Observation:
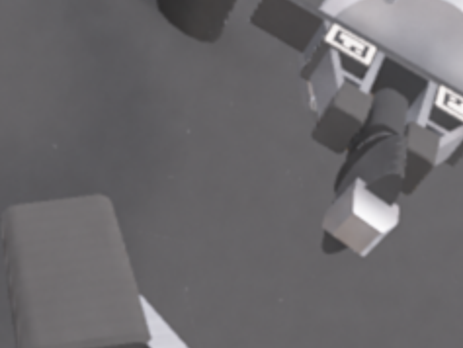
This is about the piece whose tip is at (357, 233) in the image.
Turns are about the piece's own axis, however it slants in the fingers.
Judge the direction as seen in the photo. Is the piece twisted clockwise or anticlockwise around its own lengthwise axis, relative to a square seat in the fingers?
clockwise
